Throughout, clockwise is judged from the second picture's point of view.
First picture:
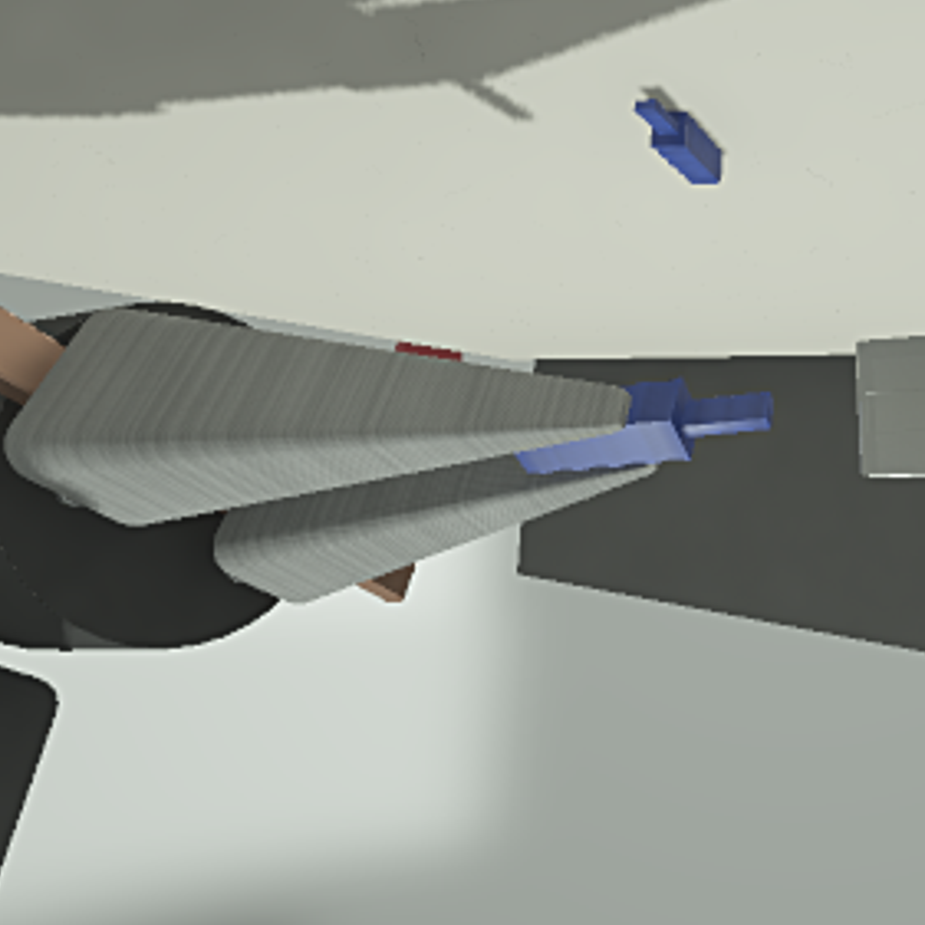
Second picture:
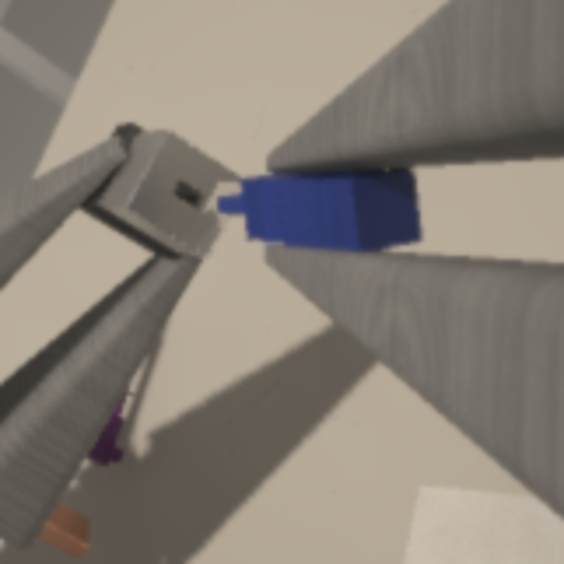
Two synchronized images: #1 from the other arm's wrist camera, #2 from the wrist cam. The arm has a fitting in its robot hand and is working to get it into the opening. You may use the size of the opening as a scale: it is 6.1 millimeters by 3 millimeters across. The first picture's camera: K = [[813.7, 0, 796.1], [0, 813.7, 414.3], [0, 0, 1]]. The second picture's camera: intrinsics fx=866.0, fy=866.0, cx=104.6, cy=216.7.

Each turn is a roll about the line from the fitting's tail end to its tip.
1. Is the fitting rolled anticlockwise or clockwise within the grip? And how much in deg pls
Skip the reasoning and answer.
10.1° anticlockwise
